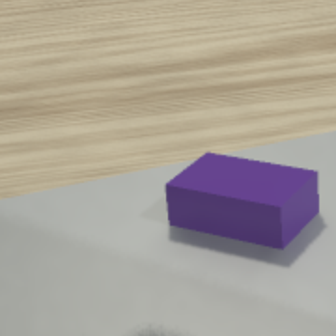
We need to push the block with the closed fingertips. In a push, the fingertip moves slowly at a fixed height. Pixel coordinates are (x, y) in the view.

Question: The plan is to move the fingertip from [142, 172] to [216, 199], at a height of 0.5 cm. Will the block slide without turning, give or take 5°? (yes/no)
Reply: yes
